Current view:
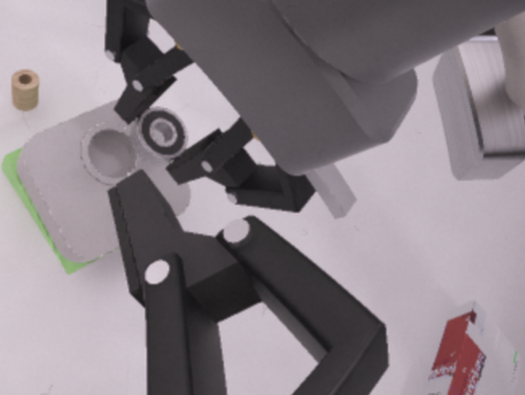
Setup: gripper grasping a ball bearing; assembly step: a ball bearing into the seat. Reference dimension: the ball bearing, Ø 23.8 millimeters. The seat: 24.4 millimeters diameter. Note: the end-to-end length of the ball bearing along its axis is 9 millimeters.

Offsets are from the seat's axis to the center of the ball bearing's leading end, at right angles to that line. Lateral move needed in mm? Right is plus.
-11.3 mm
